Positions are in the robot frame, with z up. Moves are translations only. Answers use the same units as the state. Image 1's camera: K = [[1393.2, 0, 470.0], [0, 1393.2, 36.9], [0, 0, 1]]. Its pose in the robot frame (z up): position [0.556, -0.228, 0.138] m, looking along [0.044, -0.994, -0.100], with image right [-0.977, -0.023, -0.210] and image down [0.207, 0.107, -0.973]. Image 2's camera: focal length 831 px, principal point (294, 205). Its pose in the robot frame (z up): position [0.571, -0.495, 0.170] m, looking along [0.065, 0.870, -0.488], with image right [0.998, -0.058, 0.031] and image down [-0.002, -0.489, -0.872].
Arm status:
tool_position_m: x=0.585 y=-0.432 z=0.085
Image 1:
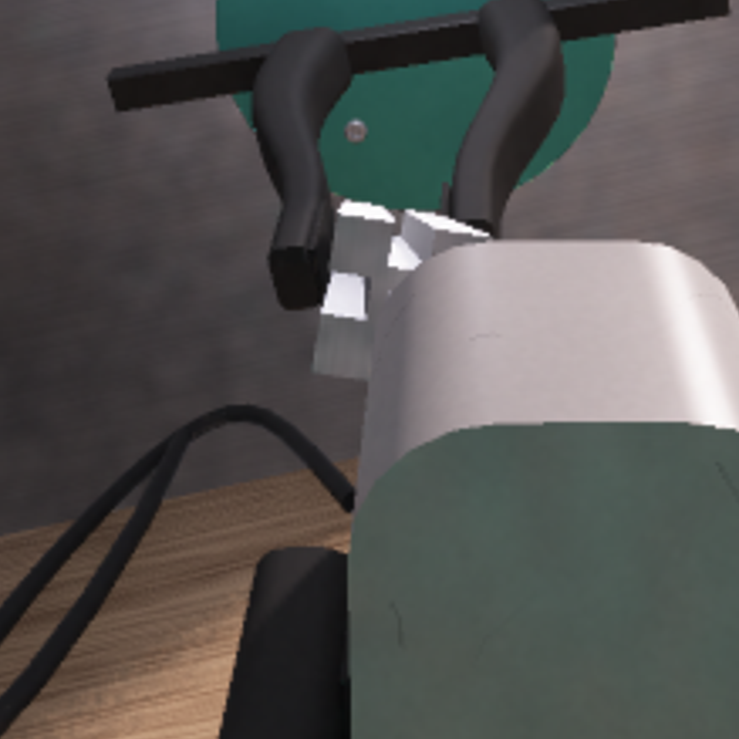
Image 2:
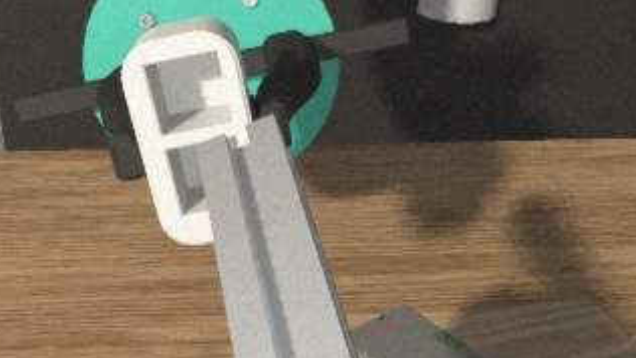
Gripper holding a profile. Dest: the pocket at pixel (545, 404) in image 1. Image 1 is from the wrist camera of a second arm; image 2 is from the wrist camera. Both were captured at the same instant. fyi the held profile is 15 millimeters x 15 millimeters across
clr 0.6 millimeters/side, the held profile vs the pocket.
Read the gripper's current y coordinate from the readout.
-0.432 m
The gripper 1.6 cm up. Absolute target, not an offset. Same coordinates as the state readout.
x=0.585 y=-0.432 z=0.101
